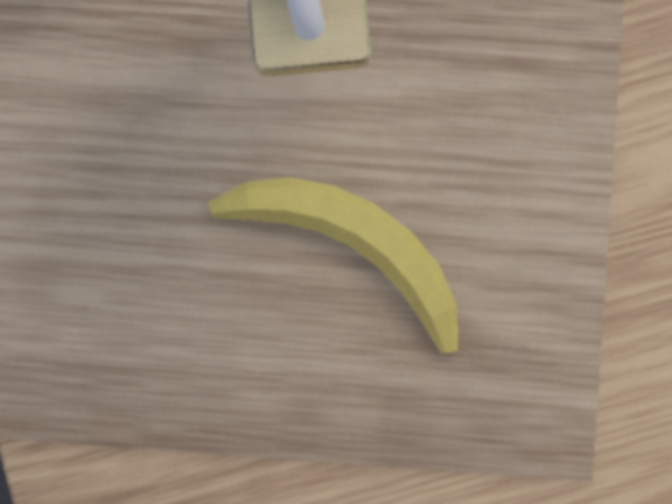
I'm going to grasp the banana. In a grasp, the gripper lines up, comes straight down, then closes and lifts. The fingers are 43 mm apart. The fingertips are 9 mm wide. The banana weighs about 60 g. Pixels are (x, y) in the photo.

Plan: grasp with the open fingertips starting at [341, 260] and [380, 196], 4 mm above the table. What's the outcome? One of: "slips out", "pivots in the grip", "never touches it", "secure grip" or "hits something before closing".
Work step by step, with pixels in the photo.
Way in: clear.
The fingers overlap it by 19 mm from their tips.
Width at the pads: 27 mm
Once gripped, the pads press on it head-on.
Weight: about 60 g
Center of mass: [354, 238], 8 mm horizontally from the middle of where it's gripped
The pads can hold that.
Answer: secure grip
